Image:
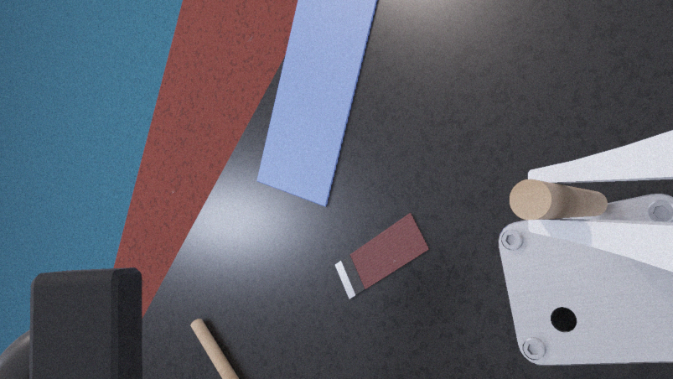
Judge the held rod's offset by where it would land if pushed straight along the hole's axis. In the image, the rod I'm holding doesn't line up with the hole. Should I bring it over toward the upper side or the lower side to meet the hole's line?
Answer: lower
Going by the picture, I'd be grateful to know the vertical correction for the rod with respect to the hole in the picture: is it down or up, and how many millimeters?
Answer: Down, 34.2 mm
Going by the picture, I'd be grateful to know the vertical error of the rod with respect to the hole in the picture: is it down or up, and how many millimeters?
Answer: Up, 34.2 mm
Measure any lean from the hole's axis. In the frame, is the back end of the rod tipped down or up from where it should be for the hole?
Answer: down
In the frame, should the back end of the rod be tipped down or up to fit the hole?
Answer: up
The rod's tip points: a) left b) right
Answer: a
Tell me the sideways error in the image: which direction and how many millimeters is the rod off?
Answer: Right, 10.8 mm
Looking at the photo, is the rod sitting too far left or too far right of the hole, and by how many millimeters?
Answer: Too far right, 10.8 mm
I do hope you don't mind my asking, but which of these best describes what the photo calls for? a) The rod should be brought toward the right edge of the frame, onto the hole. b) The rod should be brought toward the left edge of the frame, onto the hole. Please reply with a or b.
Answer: b
